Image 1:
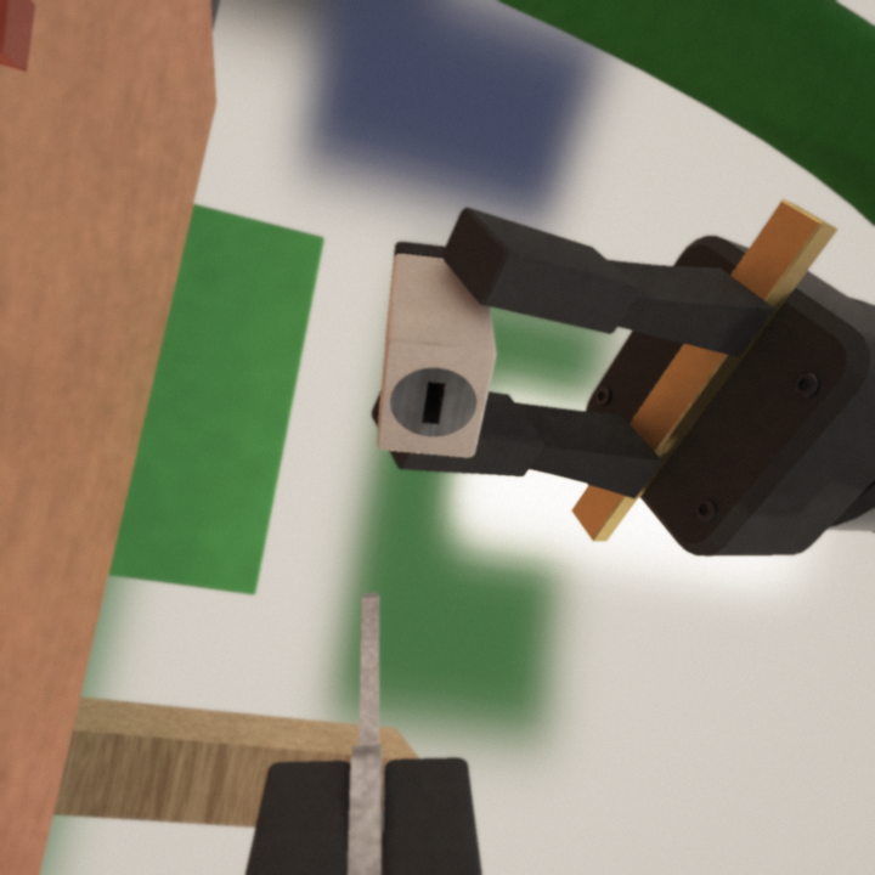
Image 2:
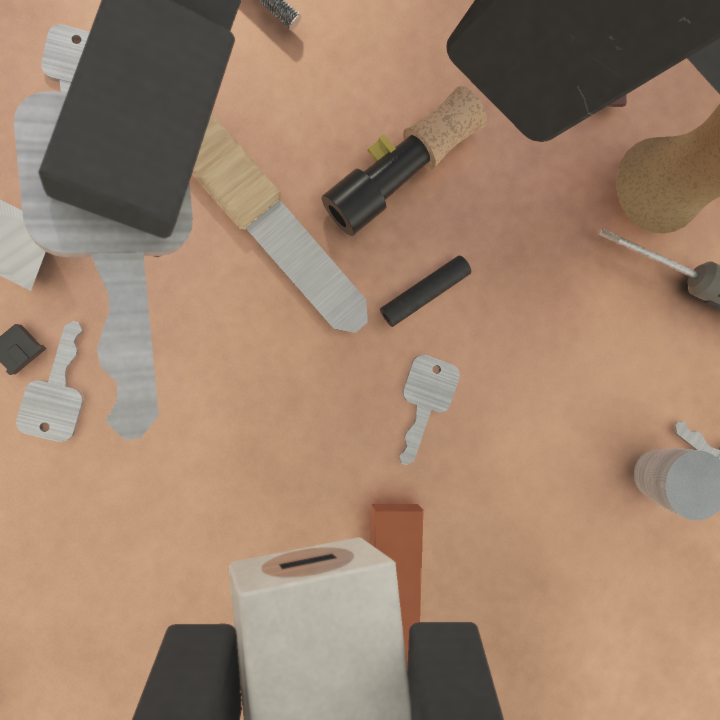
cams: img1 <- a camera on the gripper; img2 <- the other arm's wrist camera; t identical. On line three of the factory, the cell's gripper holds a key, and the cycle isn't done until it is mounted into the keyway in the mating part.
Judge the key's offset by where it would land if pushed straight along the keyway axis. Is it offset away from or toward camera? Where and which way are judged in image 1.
Away
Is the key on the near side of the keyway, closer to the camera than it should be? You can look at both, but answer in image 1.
No
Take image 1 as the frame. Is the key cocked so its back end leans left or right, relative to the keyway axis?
Right
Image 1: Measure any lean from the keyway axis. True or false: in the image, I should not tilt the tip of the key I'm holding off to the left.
True
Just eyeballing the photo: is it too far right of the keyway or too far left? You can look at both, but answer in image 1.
It's too far left.
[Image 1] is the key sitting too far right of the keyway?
no
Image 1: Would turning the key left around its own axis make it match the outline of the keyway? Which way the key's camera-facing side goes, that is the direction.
No
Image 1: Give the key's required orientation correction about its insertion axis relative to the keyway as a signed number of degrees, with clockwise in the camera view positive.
5°
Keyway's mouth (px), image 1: (433,403)
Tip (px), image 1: (370,597)
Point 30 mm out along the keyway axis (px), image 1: (434,547)
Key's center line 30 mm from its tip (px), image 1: (368,794)
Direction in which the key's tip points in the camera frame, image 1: [-0.06, -0.64, 0.76]
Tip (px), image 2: (132,438)
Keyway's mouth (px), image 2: (308,561)
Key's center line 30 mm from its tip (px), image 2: (113,237)
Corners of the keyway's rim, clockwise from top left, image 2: (278,564), (332,553), (337,558), (282,569)
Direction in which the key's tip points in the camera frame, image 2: [0.09, 1.00, 0.01]
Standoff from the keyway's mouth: 21.0 mm
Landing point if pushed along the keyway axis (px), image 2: (145,580)
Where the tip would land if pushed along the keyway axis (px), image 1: (377,501)
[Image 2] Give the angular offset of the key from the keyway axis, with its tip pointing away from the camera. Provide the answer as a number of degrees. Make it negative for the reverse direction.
3
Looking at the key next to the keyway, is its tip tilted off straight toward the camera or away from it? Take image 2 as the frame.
Its tip is tilted off away from the camera.
